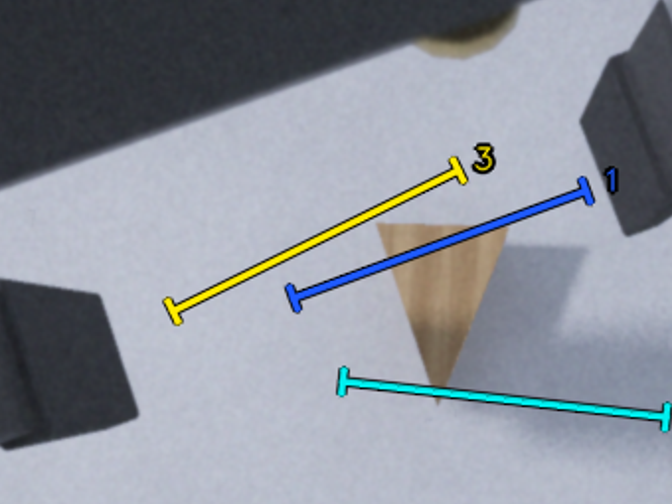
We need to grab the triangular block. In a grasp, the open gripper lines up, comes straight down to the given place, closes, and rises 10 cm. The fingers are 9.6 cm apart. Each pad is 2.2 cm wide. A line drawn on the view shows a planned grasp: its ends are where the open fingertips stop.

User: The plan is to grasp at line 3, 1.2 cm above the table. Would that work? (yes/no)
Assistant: no
